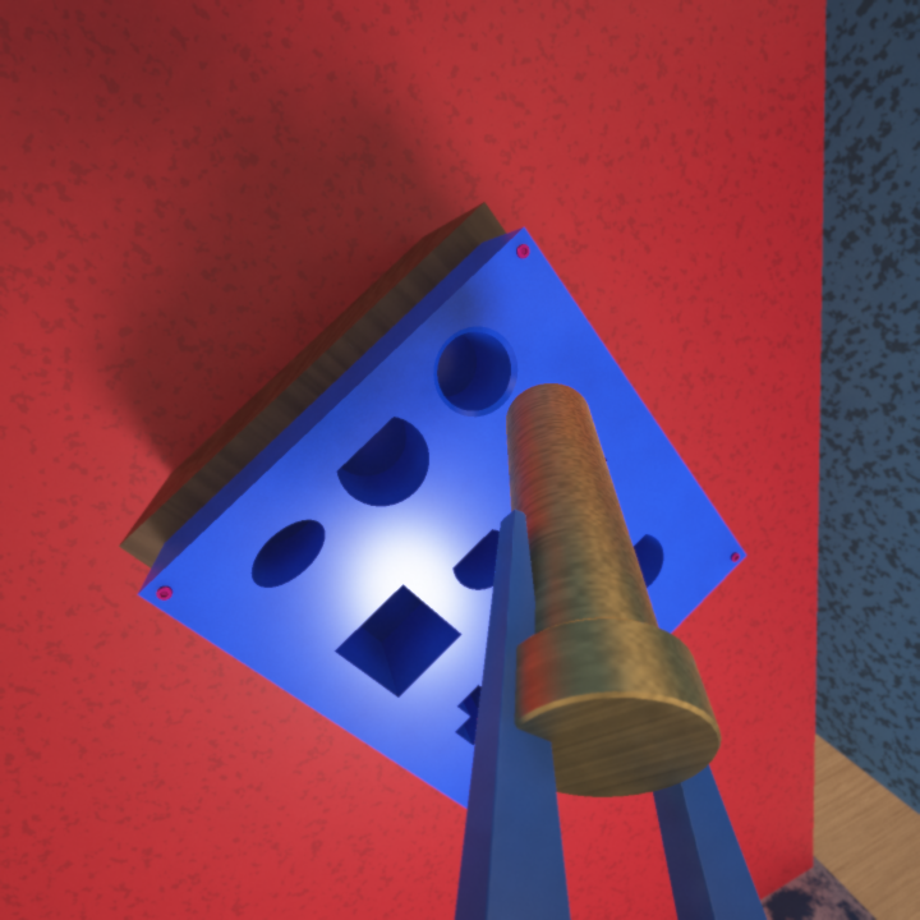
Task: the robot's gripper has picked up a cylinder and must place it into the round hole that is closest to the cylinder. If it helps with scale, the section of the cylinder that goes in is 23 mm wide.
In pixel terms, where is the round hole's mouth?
[476, 372]
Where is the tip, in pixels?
[547, 420]
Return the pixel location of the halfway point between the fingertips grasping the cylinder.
[568, 537]
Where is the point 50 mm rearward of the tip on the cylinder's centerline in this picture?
[572, 554]
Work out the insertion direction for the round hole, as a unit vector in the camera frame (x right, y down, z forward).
[-0.31, -0.25, 0.92]
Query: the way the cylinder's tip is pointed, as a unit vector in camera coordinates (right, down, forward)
[0.04, -0.59, 0.81]
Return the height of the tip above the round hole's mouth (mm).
47 mm
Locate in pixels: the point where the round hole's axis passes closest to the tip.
[536, 389]
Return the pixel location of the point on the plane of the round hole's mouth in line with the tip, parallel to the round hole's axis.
[486, 396]
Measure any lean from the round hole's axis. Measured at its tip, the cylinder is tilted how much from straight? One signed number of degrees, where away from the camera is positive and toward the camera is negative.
+12°
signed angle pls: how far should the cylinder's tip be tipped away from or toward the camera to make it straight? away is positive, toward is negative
-12°
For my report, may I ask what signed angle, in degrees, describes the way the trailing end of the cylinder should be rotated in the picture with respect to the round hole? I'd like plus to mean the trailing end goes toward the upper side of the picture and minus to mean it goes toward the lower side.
+26°
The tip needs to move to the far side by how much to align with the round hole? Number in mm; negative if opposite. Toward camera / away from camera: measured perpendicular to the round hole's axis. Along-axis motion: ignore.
-6
